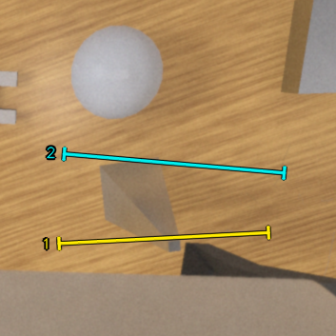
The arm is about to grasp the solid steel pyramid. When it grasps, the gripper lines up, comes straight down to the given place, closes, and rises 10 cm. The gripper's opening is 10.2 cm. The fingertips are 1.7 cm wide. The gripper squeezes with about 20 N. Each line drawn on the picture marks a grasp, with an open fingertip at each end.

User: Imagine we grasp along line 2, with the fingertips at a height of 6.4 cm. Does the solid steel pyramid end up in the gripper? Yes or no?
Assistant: No
